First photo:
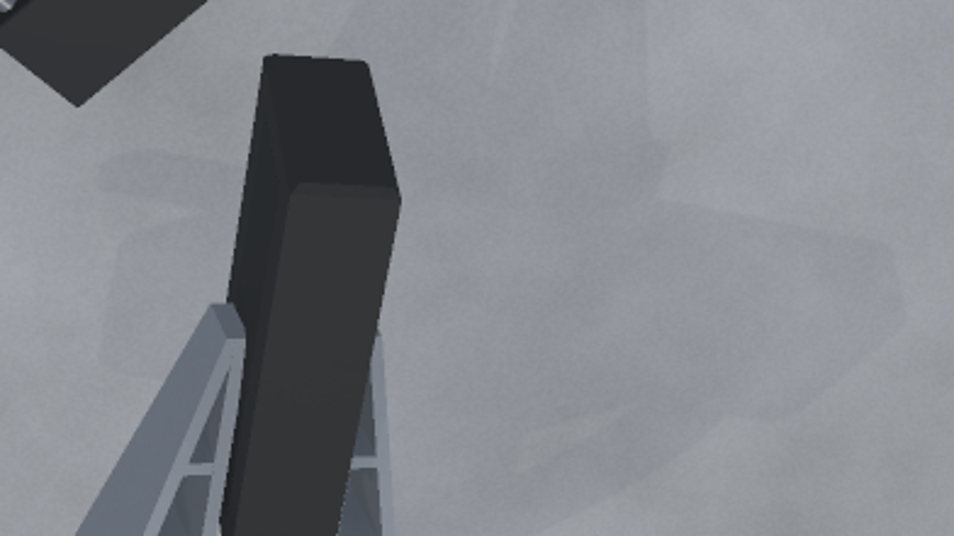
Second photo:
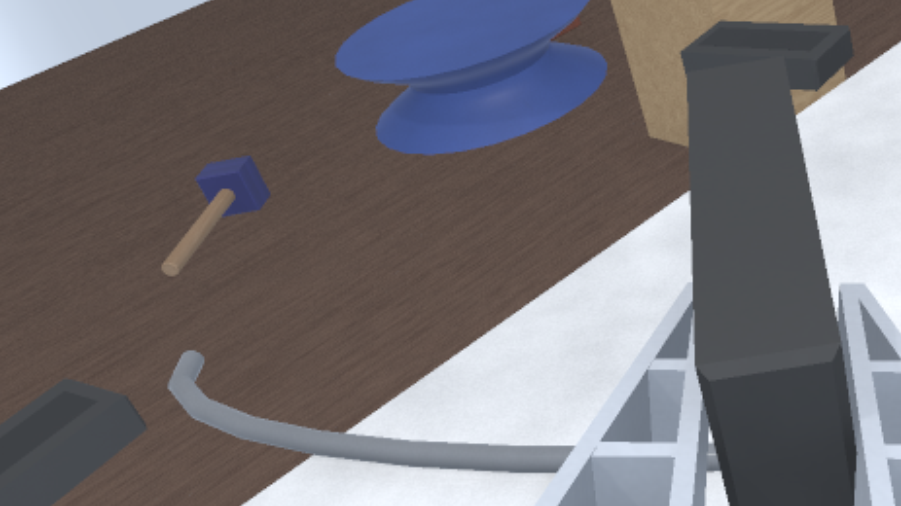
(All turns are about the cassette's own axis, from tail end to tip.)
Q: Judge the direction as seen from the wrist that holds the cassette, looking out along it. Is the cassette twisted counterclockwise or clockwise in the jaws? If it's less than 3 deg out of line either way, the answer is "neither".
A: counterclockwise
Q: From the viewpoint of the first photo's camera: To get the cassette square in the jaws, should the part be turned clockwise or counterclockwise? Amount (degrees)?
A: counterclockwise, 9 deg
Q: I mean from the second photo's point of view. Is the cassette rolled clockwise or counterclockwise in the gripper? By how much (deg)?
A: counterclockwise, 9 deg
